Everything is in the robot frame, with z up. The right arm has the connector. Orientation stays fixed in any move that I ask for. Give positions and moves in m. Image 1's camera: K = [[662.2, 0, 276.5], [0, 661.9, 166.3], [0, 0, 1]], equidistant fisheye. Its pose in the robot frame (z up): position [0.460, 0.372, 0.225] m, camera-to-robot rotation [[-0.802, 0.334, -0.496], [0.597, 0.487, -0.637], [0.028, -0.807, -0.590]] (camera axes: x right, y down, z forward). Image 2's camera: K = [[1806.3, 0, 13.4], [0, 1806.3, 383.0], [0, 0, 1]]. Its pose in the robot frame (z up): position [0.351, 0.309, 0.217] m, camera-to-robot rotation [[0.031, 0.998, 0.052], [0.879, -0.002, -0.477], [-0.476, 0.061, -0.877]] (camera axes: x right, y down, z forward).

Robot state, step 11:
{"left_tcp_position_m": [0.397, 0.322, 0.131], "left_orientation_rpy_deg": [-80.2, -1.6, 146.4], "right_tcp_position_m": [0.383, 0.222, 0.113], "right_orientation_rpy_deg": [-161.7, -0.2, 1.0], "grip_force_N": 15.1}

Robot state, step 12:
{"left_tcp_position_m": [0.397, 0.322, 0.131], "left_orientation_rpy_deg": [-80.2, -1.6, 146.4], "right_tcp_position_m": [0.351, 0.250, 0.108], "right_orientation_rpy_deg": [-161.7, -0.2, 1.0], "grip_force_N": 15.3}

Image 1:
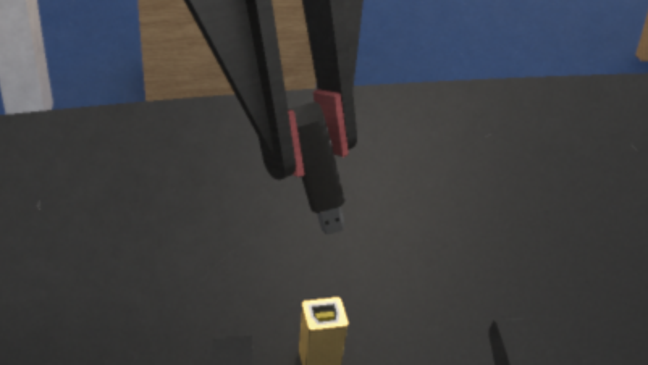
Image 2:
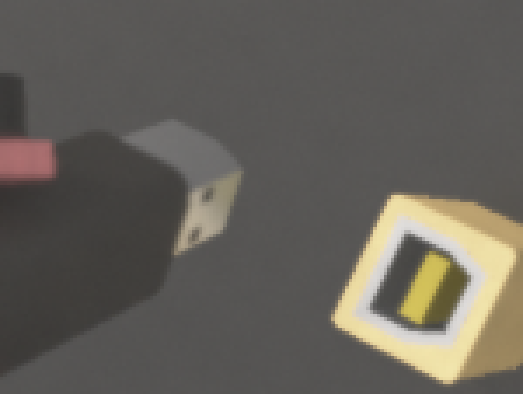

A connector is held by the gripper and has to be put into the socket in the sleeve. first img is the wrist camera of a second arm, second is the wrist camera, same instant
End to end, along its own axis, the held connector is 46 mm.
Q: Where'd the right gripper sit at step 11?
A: [0.383, 0.222, 0.113]
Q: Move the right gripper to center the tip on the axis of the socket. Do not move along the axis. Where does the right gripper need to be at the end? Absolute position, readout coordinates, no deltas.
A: [0.360, 0.261, 0.108]
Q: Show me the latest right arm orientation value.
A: [-161.7, -0.2, 1.0]
